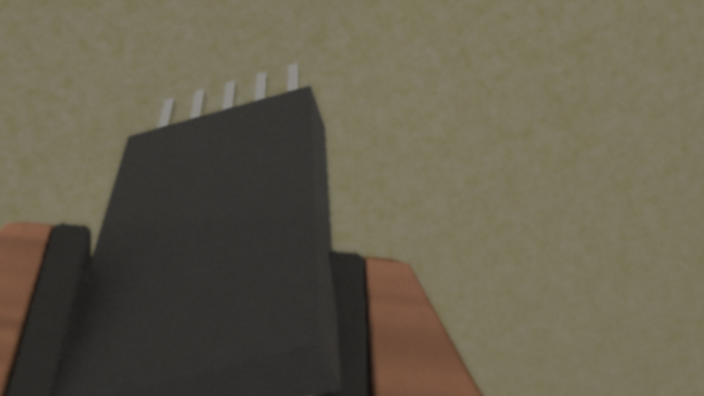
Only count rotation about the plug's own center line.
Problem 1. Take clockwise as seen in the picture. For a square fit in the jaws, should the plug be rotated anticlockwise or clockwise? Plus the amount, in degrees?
Clockwise, 24°
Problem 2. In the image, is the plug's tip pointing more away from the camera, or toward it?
Away
